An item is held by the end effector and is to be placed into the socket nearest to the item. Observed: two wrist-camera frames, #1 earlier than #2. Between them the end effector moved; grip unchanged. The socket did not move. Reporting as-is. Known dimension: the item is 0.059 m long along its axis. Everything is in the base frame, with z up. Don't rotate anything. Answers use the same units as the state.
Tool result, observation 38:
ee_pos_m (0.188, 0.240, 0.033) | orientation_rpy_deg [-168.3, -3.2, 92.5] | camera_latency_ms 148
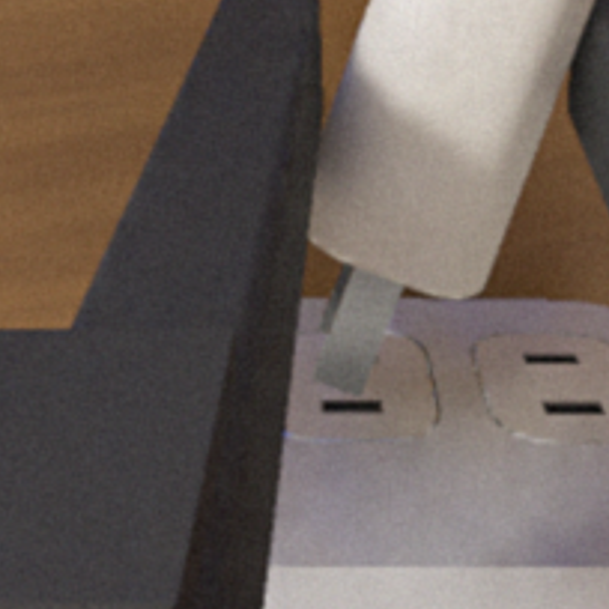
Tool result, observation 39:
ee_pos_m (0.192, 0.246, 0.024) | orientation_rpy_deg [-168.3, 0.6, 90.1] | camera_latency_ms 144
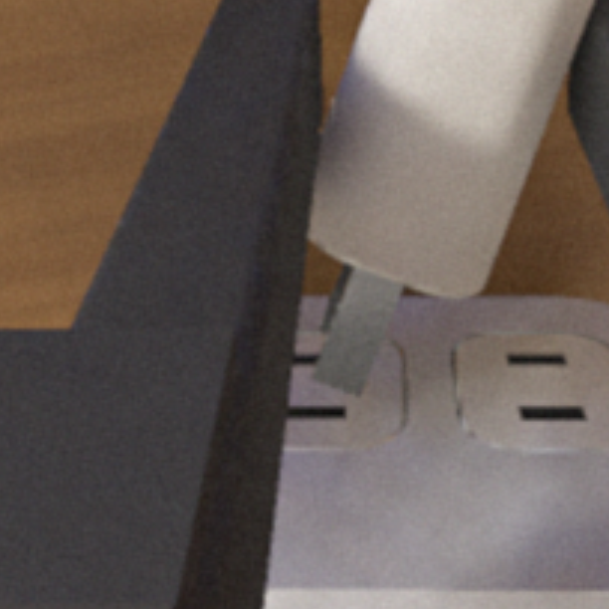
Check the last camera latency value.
144 ms
